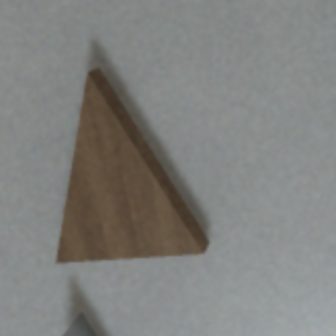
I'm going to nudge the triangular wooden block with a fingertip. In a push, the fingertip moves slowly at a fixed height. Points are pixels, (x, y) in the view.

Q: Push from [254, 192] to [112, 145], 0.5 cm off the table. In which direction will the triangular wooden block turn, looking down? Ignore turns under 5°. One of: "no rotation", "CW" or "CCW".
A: CCW
